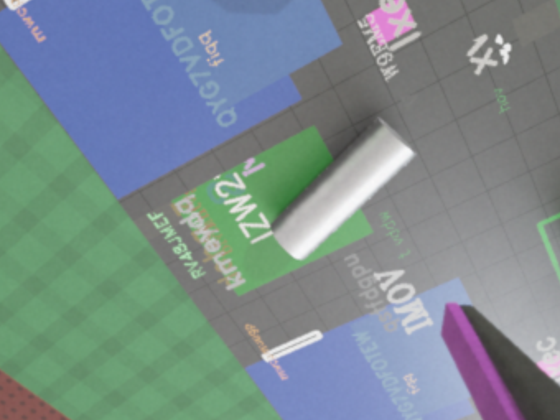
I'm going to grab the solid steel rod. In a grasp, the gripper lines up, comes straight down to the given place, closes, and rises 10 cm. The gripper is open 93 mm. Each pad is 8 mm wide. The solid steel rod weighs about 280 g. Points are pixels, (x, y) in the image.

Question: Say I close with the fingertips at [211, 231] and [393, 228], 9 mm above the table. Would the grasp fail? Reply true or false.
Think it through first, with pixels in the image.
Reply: Way in: clear.
The fingers overlap it by 16 mm from their tips.
They meet a corner or a slope.
That's too steep for friction to hold.
Answer: true
